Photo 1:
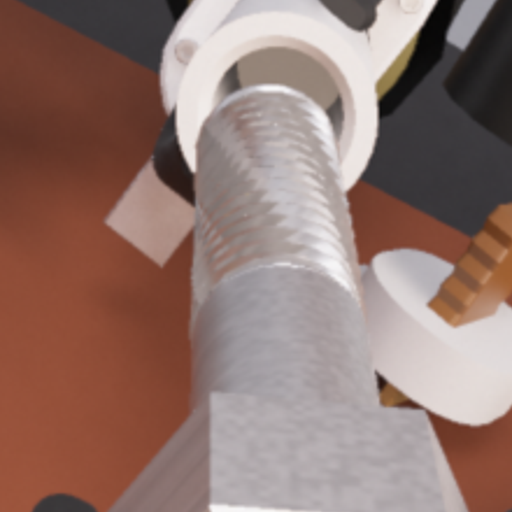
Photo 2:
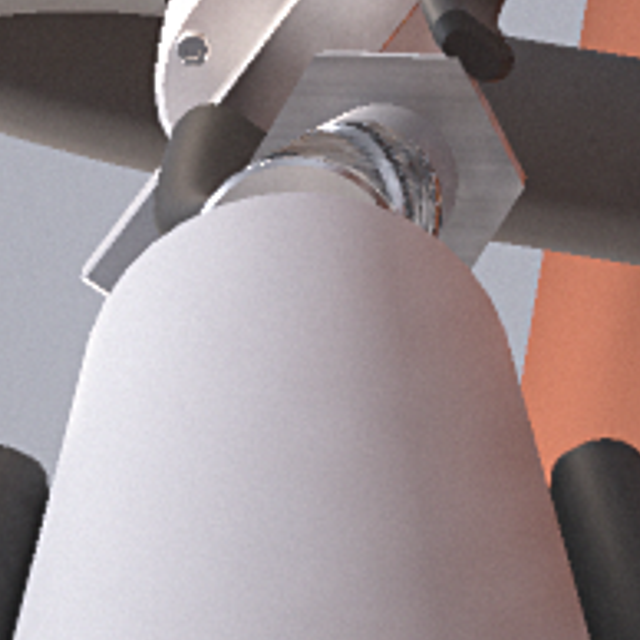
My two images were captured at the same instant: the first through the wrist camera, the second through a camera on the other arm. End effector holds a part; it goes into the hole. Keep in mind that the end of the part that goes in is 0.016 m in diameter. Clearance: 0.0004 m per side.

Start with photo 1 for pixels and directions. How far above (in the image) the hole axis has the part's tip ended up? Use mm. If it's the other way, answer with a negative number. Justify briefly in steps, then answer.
Tip at (266, 150), hole at (276, 118)
Gap along the axis ≈ 21.1 mm
Pushed straight in, it lands at (276, 117)
Its miss has a component of 0.9 px up in the image
Scale that way ≈ 8.26 px/mm
Offset = 0.9 / 8.26 = 0.1 mm
So: 0.1

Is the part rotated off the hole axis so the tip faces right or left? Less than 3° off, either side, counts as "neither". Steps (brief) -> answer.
Tip at (266, 150)
50 mm back along its center line: (284, 409)
If it were straight, that would be at (230, 274)
The difference has a component of 51.2 px right
At about 12.55 px/mm, that's 51.2 / 12.55 = 4.1 mm
Its rear end leans asin(4.1 / 50) = 5° that way, so its tip points left
So: Left

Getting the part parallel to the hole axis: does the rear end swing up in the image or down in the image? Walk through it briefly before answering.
Tip at (266, 150)
50 mm back along its center line: (284, 409)
If it were straight, that would be at (230, 274)
The difference has a component of 140.2 px down in the image
At about 12.01 px/mm, that's 140.2 / 12.01 = 11.7 mm
Its rear end leans asin(11.7 / 50) = 14° that way, so its tip points up in the image
So: Up
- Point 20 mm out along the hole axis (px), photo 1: (267, 149)
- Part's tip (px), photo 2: (296, 273)
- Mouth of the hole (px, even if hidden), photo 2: (298, 401)
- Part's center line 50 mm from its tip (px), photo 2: (366, 198)
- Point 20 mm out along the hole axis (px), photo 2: (297, 279)
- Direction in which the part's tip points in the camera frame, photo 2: [-0.12, 0.22, -0.97]
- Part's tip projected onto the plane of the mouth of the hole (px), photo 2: (297, 399)
